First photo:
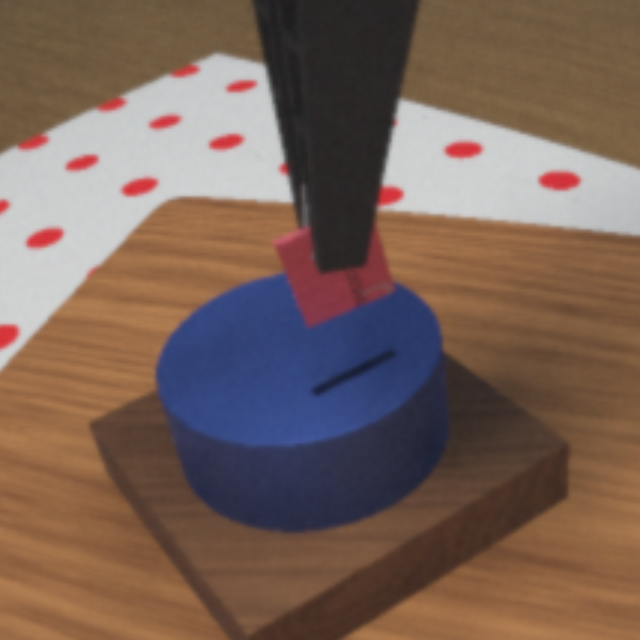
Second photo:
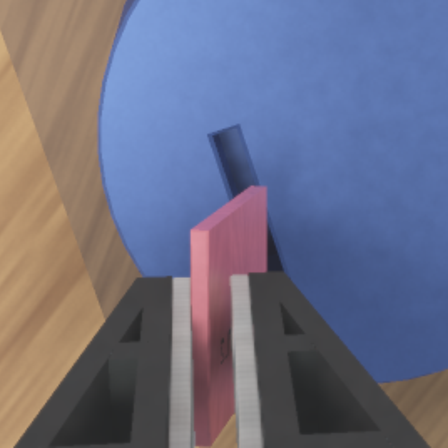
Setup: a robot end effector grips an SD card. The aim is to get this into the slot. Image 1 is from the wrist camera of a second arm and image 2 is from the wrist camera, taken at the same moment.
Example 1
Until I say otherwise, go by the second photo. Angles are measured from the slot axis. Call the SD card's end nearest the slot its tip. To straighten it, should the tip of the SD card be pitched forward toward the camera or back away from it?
The tip should be pitched forward toward the camera.

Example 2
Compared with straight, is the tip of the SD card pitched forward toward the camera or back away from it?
The tip is pitched back away from the camera.

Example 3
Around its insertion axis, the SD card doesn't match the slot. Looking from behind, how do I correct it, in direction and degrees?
Counter-clockwise by 16°

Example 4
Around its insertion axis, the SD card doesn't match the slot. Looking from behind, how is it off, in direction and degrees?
Clockwise by 16°

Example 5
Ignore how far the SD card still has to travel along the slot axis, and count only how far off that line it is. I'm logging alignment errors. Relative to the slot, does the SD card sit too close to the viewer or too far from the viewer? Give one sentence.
It sits too far from the viewer.

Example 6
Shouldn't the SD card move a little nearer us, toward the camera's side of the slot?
Yes

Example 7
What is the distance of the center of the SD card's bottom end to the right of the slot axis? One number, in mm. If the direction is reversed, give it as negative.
+0.2

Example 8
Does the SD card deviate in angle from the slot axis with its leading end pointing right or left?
right

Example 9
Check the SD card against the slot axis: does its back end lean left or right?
left
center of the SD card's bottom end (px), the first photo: (350, 306)
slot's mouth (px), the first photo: (353, 370)
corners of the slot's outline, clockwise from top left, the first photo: (309, 387), (388, 347), (397, 353), (316, 394)
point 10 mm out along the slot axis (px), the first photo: (349, 340)
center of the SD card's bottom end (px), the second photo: (259, 274)
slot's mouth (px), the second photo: (250, 211)
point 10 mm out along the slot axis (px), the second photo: (253, 235)
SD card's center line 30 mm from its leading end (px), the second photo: (204, 334)
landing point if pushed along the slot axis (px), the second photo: (253, 222)
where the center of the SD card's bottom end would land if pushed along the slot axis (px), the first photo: (359, 367)
